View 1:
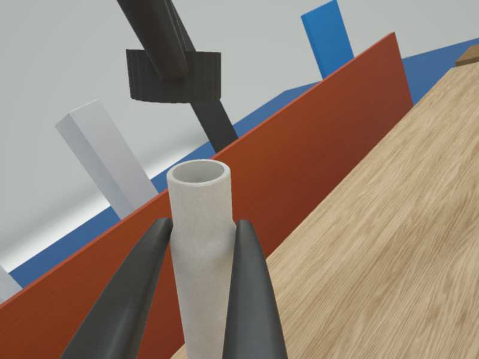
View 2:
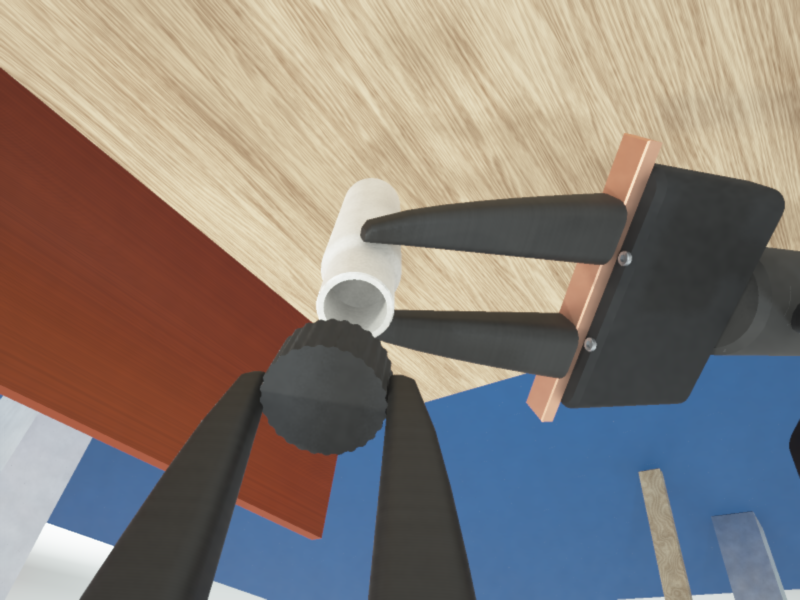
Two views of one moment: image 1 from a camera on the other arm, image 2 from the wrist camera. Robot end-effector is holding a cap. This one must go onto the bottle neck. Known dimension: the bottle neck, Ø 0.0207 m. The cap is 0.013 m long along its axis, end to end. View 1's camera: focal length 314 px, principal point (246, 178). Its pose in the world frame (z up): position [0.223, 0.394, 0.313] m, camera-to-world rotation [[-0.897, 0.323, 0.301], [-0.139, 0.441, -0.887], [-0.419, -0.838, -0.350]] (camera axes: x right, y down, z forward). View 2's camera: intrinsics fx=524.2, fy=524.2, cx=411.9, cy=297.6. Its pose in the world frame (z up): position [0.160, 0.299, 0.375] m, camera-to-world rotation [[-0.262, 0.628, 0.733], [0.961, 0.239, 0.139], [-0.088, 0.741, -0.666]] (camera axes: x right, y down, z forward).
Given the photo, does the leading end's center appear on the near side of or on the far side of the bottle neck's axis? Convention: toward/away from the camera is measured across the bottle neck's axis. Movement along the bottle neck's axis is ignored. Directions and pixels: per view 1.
Far side

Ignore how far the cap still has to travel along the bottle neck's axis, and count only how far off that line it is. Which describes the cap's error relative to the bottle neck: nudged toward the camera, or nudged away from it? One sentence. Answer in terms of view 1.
It's nudged away from the camera.

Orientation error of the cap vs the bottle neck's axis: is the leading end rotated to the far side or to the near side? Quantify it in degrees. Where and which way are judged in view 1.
Near side, 4.2°

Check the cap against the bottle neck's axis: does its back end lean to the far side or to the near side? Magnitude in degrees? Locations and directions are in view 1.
Far side, 4.2°

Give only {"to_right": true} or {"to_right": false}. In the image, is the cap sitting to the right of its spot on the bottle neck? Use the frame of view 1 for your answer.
{"to_right": false}

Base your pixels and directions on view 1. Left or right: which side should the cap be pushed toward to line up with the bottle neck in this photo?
right

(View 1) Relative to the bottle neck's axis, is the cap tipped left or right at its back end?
Right

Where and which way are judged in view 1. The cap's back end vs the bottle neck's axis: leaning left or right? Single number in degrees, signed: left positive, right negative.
-3.4
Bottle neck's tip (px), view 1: (198, 171)
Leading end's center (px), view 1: (177, 97)
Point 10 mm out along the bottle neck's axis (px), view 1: (196, 142)
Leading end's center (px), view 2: (335, 371)
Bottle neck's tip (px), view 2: (355, 308)
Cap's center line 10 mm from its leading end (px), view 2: (326, 395)
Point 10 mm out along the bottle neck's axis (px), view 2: (352, 326)
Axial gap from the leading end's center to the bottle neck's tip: 23.5 mm
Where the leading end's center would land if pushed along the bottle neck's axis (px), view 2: (344, 323)
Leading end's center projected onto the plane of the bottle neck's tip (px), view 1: (185, 168)

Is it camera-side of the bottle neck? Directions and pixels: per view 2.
No.

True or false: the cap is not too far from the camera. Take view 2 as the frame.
False

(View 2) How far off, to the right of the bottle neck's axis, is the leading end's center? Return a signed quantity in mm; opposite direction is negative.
-2.1
